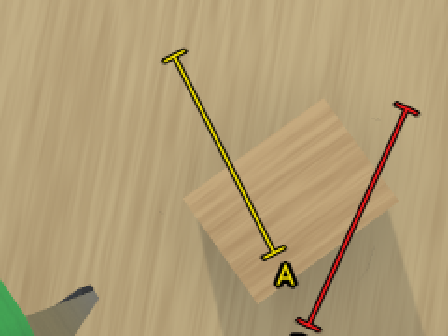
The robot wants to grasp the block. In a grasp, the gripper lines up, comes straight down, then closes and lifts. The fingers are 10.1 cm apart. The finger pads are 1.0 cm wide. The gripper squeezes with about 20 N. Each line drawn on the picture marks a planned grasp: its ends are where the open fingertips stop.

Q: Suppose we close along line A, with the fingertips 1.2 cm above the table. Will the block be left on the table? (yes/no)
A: yes
